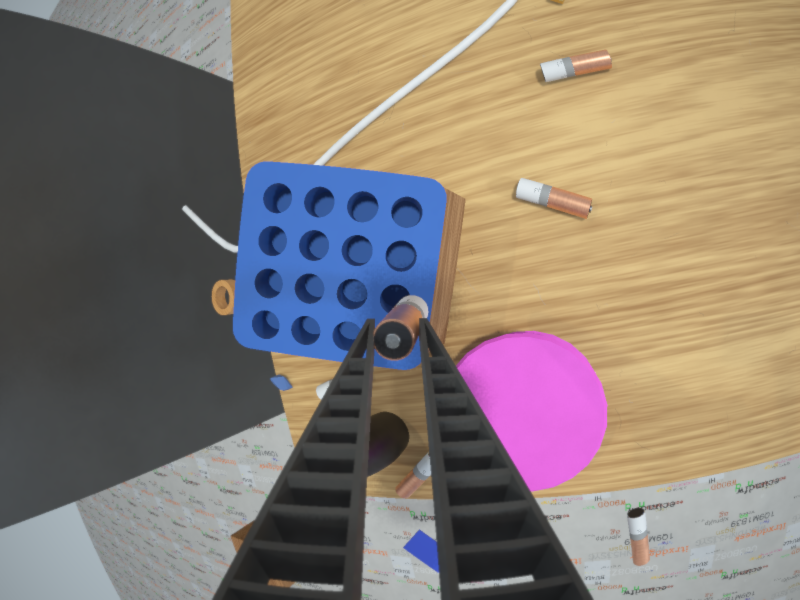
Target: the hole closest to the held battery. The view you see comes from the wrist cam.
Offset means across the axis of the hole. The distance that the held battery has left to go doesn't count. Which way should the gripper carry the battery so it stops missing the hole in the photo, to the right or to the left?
It should carry it to the left.

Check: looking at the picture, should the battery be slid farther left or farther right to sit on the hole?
Farther left

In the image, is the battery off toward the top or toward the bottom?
Top

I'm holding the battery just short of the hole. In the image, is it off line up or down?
up

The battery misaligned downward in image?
No

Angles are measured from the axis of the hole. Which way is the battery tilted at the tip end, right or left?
Right

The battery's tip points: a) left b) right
b
